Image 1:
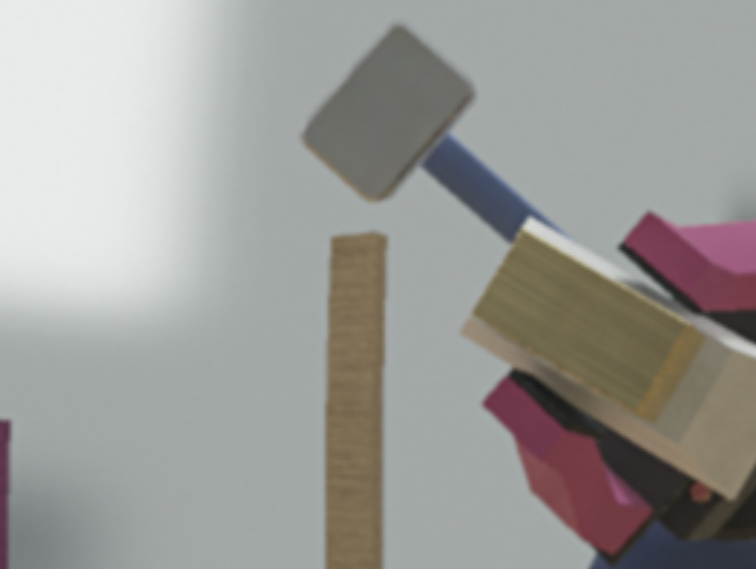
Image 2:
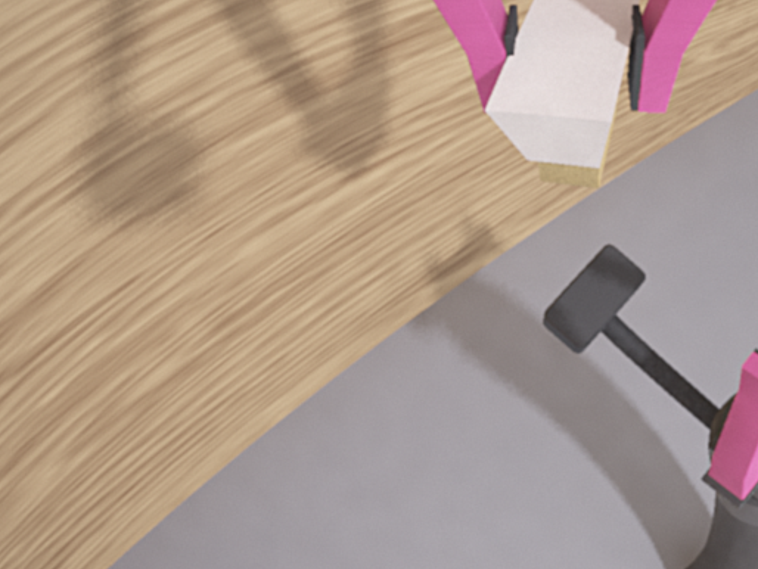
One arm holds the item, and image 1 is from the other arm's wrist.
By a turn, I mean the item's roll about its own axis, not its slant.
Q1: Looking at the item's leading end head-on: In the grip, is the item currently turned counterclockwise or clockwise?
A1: Counterclockwise
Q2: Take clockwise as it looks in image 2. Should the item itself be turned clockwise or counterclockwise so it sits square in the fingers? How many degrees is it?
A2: Counterclockwise, 11°
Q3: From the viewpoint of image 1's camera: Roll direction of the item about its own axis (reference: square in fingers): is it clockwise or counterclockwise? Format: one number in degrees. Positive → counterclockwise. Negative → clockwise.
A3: +11
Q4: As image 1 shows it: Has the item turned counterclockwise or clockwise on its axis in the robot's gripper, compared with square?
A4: Counterclockwise
